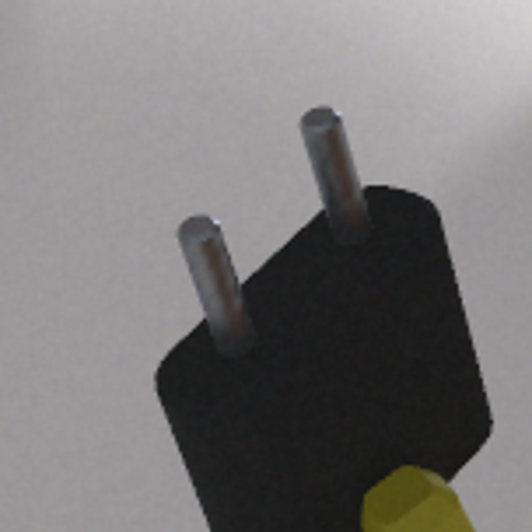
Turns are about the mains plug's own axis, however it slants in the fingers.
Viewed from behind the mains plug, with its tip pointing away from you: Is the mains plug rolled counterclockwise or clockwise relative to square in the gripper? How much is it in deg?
18.2° clockwise
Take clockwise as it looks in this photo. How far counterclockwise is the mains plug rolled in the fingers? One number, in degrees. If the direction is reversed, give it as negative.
18.2
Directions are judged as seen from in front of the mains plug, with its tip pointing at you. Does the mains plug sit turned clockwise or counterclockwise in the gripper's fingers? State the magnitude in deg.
18.2° counterclockwise
